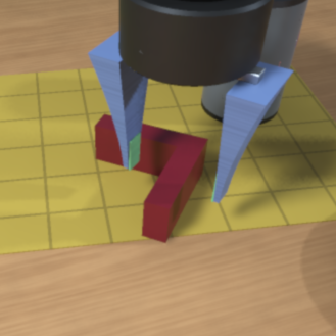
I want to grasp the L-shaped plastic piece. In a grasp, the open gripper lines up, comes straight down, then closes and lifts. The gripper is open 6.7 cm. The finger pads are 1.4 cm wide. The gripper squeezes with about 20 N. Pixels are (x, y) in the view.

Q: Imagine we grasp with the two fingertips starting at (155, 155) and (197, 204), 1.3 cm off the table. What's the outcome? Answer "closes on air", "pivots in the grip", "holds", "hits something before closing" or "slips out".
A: hits something before closing
